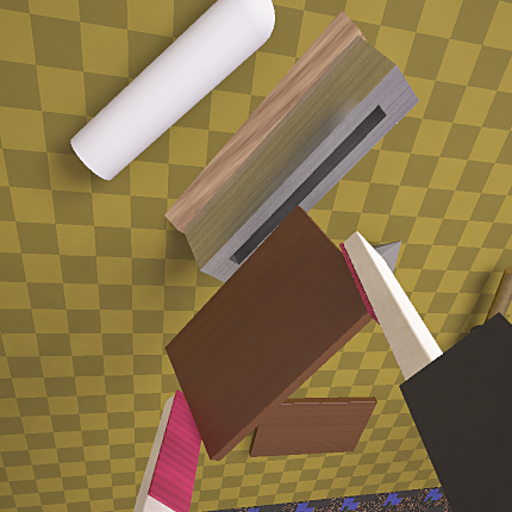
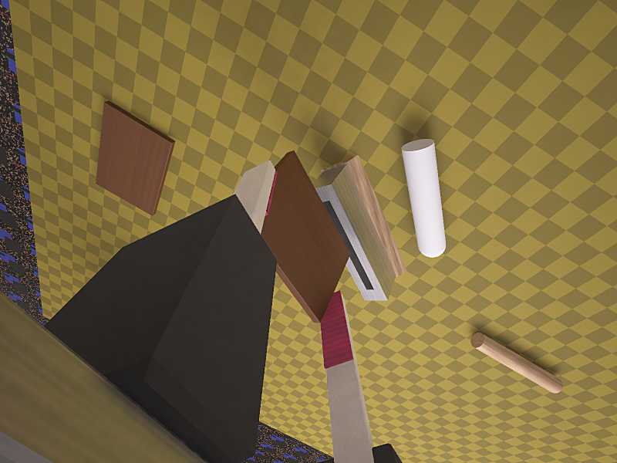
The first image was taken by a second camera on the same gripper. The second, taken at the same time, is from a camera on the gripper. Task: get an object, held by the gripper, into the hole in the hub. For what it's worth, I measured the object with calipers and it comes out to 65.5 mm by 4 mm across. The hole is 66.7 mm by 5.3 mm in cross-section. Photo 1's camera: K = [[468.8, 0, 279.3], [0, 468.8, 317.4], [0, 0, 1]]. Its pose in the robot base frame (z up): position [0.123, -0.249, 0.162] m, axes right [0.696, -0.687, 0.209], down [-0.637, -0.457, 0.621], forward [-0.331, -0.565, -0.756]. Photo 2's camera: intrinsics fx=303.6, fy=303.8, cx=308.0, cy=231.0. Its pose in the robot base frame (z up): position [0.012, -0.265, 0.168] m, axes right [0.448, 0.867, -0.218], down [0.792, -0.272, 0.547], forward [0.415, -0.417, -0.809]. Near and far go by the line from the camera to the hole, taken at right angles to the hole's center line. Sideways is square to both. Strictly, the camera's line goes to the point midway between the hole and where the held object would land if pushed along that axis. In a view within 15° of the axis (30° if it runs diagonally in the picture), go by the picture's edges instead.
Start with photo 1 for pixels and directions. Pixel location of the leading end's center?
[231, 281]
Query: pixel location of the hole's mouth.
[302, 191]
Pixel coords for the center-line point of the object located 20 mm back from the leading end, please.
[256, 323]
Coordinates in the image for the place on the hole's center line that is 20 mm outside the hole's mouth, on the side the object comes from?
[330, 229]
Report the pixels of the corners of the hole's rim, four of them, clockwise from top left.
[378, 104], [386, 115], [238, 264], [228, 259]
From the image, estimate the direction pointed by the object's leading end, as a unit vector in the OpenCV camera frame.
[-0.43, -0.66, 0.61]
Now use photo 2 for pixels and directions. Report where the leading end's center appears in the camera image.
[322, 207]
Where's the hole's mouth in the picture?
[349, 249]
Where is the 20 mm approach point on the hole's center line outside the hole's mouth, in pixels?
[337, 272]
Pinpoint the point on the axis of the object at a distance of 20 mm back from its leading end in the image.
[306, 233]
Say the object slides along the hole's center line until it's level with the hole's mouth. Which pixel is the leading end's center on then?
[330, 197]
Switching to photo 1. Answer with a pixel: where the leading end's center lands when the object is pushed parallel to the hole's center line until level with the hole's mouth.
[221, 261]
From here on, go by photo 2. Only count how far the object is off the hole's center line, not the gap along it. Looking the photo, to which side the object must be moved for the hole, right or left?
Right
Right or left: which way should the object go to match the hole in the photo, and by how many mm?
Right, 24.3 mm
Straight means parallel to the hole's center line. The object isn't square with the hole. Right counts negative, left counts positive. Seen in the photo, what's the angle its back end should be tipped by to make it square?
3°
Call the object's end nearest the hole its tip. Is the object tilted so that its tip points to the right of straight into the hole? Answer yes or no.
no
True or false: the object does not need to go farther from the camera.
False
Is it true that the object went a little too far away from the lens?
No
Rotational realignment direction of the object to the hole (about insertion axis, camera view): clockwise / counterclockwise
counterclockwise
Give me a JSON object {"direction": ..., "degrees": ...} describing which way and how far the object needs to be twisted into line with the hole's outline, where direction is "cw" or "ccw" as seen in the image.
{"direction": "ccw", "degrees": 2}
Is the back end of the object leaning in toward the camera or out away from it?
away
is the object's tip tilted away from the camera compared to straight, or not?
no
